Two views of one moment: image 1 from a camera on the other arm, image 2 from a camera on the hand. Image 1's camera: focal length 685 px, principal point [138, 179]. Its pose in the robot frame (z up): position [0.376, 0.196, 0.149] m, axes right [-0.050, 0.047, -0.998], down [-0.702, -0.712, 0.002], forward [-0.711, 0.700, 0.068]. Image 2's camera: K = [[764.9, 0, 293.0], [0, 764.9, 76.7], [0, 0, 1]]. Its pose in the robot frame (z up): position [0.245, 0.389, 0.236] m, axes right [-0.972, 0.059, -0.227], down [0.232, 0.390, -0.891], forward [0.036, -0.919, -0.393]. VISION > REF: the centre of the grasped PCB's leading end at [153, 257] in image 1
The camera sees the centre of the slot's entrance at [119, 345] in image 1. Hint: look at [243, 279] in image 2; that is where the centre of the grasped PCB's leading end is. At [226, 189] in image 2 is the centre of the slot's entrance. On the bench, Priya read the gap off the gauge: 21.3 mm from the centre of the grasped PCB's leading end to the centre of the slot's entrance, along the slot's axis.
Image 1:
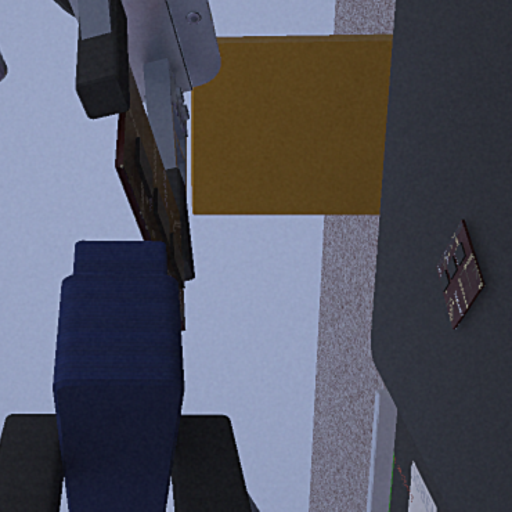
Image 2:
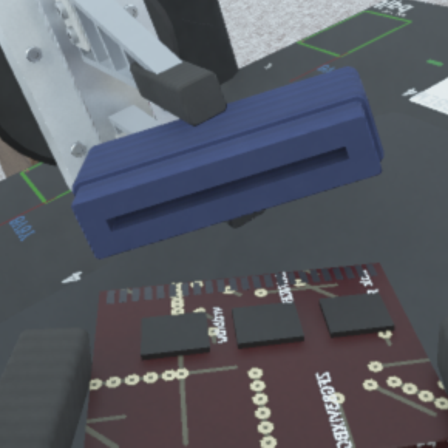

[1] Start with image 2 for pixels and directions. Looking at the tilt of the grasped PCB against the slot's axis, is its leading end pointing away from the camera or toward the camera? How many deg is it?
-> Away, 1°
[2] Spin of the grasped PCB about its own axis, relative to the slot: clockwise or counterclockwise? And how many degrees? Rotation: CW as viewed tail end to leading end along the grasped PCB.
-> Clockwise, 18°
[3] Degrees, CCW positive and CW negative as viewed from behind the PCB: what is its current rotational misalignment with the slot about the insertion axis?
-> -18°
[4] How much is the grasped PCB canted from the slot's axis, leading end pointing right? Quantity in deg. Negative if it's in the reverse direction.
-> -8
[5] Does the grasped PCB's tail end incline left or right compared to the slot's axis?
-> Right
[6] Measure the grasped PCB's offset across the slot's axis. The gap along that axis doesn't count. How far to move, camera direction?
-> 6 mm toward the camera.
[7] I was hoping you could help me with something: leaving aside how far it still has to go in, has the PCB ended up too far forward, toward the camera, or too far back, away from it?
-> back
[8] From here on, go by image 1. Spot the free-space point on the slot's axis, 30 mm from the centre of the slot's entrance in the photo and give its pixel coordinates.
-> [120, 219]
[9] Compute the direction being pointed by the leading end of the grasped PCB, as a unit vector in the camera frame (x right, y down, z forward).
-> [-0.01, 0.61, -0.79]
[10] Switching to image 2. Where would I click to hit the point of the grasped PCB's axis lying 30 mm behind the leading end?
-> [269, 406]
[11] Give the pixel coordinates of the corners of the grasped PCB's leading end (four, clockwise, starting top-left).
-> [102, 290], [376, 262], [376, 270], [103, 298]
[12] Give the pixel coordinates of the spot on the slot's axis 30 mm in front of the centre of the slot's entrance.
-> [219, 281]
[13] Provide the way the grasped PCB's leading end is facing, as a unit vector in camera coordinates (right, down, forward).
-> [-0.18, -0.32, 0.93]
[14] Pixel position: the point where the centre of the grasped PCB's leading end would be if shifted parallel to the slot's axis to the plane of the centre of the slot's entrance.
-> [245, 216]
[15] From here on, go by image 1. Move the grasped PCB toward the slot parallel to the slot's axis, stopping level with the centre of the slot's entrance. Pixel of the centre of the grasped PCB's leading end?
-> [156, 350]
